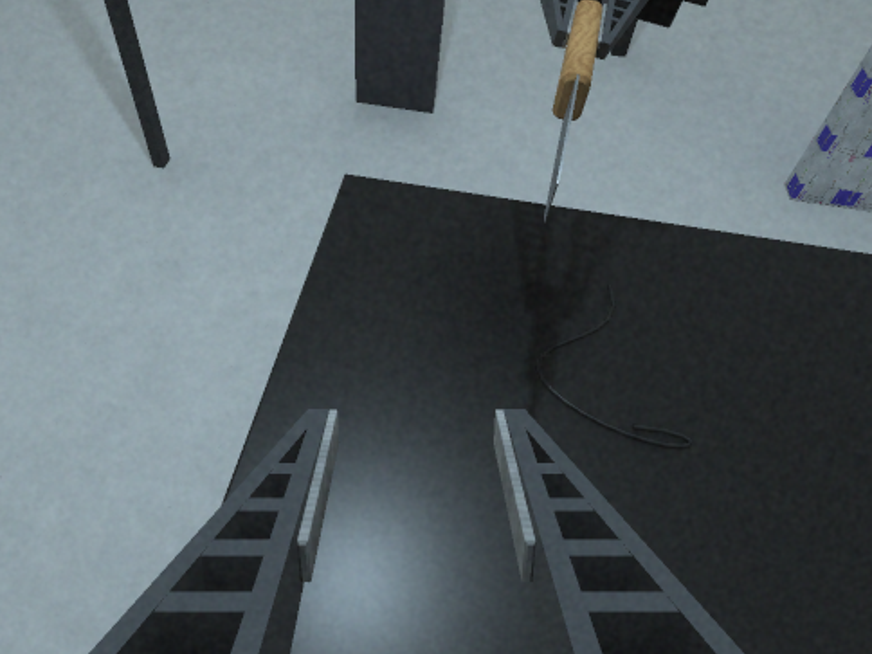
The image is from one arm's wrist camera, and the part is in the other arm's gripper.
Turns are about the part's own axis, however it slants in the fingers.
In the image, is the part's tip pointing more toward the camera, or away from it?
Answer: toward
